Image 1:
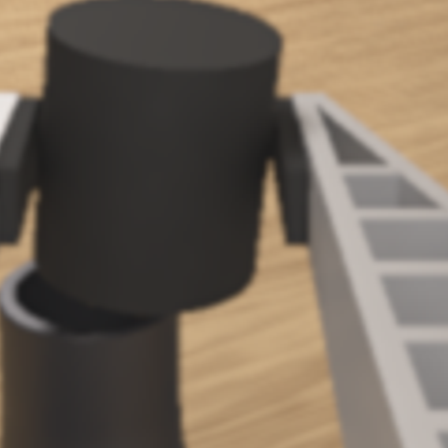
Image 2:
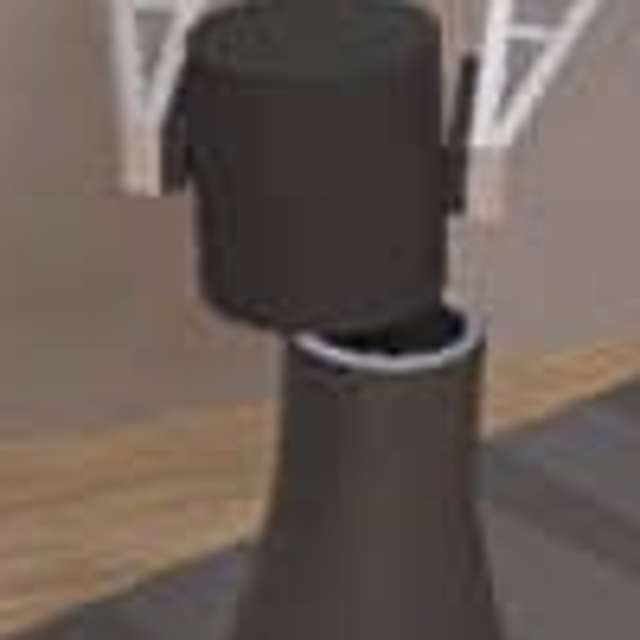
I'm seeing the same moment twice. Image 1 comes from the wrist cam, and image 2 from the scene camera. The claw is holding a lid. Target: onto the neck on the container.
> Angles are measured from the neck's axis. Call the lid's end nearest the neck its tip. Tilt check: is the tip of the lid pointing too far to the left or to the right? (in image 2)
right

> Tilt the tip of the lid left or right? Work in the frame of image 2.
Left
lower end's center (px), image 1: [144, 259]
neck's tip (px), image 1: [88, 289]
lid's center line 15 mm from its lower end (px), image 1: [156, 131]
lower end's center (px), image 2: [324, 284]
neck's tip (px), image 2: [384, 322]
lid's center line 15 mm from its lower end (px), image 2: [318, 142]
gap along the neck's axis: 3.6 mm
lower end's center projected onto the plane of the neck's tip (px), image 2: [323, 317]
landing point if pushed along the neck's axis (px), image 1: [144, 289]
